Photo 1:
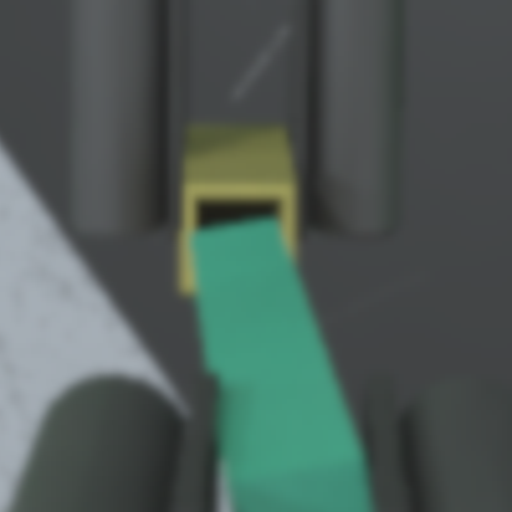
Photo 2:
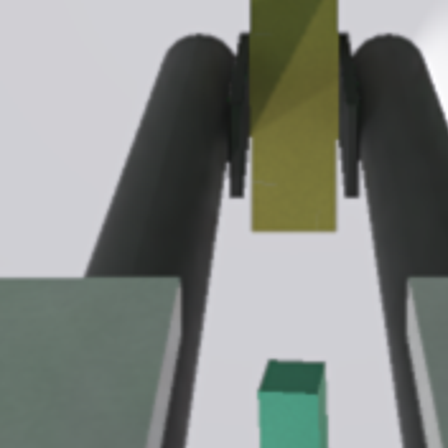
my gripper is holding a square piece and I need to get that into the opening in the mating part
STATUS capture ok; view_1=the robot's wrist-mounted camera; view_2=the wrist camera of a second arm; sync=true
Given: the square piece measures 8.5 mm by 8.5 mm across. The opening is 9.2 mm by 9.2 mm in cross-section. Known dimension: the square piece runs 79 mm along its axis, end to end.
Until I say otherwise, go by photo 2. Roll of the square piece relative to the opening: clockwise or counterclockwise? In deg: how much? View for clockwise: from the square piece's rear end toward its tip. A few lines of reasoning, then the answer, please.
Across its tip, its midline runs from [263, 374] to [321, 377]
Matched to the opening, that would run from [262, 377] to [322, 375]
So it's rolled about 9° counterclockwise
So: counterclockwise, 9°
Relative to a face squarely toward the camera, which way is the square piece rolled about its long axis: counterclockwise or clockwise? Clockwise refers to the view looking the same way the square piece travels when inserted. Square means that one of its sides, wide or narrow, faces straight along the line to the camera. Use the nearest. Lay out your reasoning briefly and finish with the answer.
Across its tip, its midline runs from [263, 374] to [321, 377]
Square to the camera, that would run from [262, 377] to [321, 374]
So it's rolled about 11° counterclockwise
So: counterclockwise
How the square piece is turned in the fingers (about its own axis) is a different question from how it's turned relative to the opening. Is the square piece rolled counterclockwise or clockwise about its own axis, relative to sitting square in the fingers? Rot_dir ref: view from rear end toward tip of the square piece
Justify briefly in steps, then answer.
Across its tip, its midline runs from [263, 374] to [321, 377]
Square in the fingers, that would run from [262, 377] to [322, 375]
So it's rolled about 9° counterclockwise
So: counterclockwise
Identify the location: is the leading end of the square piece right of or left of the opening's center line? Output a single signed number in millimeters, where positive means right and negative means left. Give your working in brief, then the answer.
Tip at [292, 376], opening at [294, 216]
Gap along the axis ≈ 23.2 mm
Pushed straight in, it lands at [292, 222]
Its miss has a component of 1.9 px left
Scale that way ≈ 7.17 px/mm
Offset = 1.9 / 7.17 = 0.3 mm
So: -0.3
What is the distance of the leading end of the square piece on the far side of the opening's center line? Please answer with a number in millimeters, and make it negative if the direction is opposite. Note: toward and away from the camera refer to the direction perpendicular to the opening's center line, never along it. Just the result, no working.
-2.1
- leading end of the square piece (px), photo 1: [239, 269]
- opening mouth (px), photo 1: [239, 239]
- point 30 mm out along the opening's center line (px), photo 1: [242, 308]
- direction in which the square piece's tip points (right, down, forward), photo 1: [-0.08, -0.13, 0.99]
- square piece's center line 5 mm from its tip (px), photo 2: [293, 408]
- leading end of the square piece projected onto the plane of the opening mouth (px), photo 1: [236, 219]
